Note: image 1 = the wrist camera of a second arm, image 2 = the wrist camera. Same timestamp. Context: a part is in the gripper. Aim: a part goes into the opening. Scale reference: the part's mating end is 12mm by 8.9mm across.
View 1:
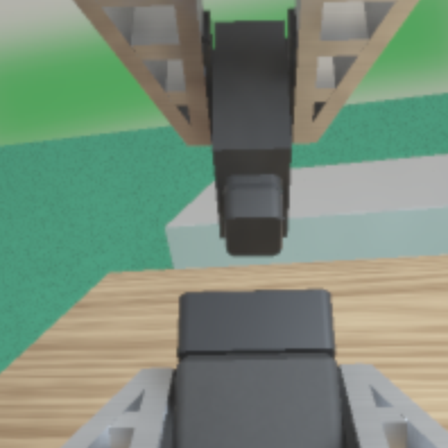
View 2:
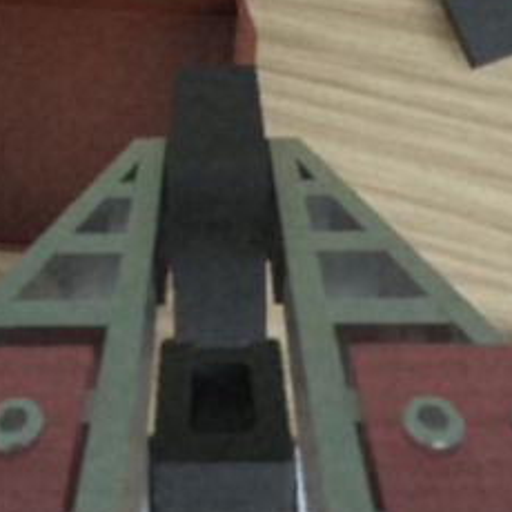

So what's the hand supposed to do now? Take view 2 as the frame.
It's lined up and straight, so guide it straight in.
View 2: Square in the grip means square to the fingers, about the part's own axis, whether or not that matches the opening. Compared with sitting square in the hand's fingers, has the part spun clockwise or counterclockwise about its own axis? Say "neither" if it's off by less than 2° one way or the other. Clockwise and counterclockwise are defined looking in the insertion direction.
neither
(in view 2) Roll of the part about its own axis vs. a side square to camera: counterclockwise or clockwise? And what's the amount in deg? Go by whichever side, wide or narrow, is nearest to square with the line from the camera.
0°
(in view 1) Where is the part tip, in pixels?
(253, 237)
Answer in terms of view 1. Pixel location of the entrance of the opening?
(255, 327)
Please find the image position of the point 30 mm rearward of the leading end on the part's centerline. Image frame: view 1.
(250, 90)
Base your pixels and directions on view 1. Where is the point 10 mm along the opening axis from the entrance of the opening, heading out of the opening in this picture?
(254, 265)
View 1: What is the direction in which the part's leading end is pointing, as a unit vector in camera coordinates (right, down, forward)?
[0.01, 0.84, -0.54]
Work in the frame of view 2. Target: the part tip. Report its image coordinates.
(220, 316)
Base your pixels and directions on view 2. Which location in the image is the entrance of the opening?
(221, 394)
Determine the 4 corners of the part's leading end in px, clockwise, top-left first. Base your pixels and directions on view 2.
(191, 288), (247, 287), (251, 347), (189, 347)
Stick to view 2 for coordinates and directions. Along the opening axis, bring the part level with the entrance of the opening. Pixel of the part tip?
(221, 393)
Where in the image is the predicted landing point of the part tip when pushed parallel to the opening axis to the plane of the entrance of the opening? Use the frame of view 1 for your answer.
(255, 327)
